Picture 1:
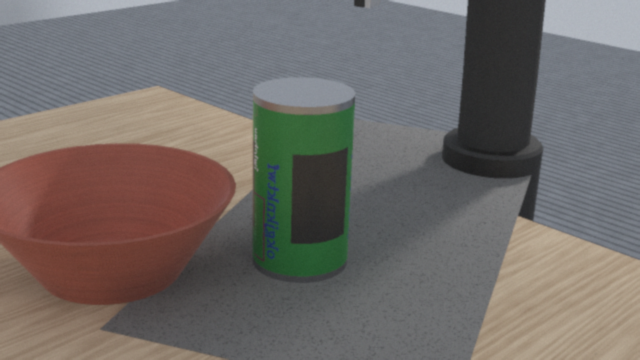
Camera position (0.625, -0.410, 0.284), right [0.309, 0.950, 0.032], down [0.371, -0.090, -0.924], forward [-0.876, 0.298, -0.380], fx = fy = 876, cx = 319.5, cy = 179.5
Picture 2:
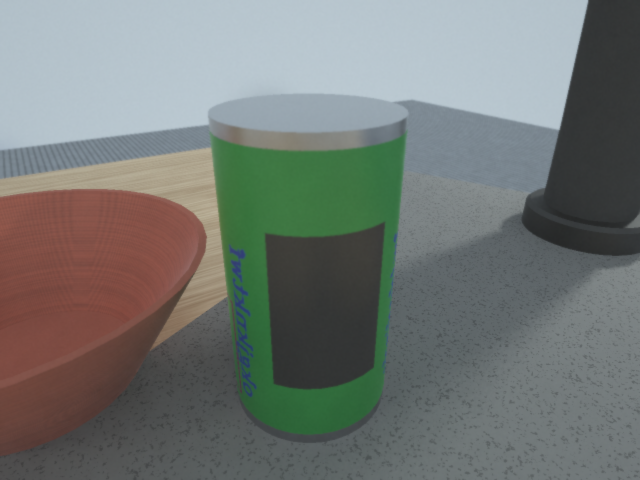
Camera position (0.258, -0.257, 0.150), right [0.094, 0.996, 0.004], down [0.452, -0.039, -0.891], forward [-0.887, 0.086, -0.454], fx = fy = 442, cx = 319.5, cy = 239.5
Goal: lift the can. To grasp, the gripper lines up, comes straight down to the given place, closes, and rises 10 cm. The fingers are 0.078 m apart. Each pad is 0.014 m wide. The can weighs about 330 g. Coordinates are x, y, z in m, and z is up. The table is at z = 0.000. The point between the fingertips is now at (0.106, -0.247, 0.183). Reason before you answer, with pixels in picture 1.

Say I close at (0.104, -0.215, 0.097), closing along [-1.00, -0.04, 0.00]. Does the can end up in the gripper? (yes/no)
Open fingertips: (326, 105) and (369, 142)
Their height above the table: 0.097 m
Way in: clear.
The fingers overlap it by 0.025 m from their tips.
They meet a corner or a slope.
That's too steep for friction to hold.
Answer: no
